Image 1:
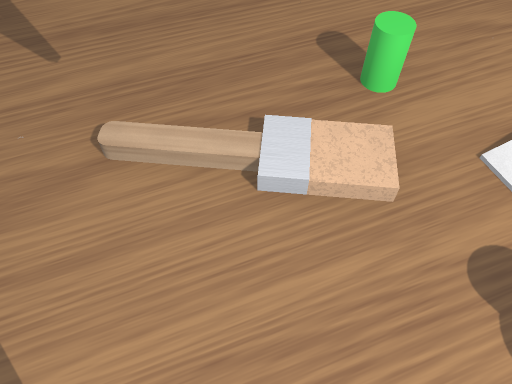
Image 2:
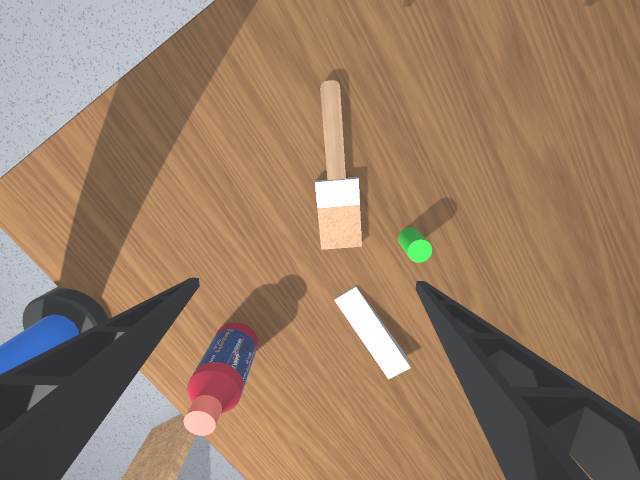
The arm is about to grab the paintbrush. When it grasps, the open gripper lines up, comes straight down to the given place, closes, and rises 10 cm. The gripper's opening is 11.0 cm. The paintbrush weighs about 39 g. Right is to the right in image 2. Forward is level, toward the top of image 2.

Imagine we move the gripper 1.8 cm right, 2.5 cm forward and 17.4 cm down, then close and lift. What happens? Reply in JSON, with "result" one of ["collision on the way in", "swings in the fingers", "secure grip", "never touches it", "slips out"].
{"result": "secure grip"}
